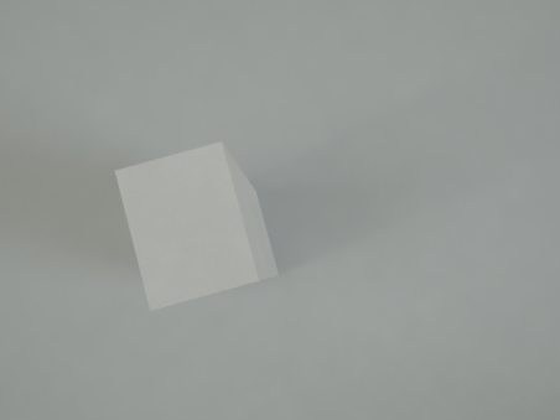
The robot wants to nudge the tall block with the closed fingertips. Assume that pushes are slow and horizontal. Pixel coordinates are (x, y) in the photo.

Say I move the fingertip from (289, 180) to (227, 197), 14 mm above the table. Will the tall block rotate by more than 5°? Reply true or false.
true
